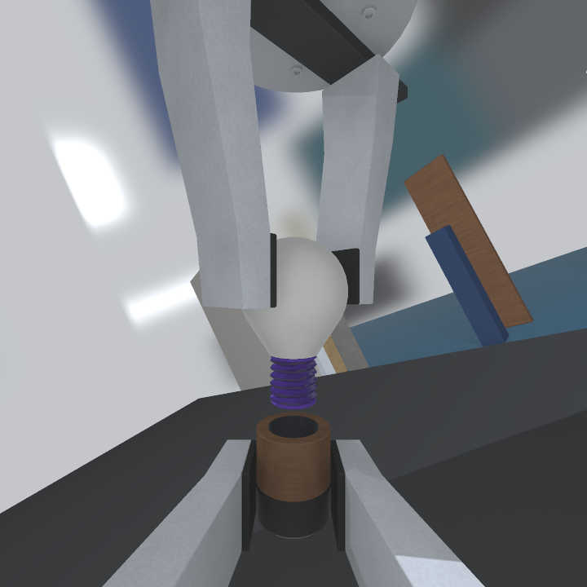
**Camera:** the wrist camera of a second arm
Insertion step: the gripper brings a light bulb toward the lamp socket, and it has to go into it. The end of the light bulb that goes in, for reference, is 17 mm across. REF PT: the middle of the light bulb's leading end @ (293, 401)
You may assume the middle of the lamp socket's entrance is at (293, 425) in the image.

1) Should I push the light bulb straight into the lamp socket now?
Yes. It's lined up and straight, so guide it straight in.
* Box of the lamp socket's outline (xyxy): [268, 415, 318, 438]
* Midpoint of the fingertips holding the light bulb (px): (297, 304)
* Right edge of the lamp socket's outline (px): (318, 425)
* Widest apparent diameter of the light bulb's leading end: 43 px
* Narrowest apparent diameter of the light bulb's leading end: 15 px
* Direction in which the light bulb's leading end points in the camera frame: [0.00, 1.00, 0.00]
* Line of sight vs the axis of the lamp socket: 66°
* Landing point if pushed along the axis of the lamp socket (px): (293, 425)
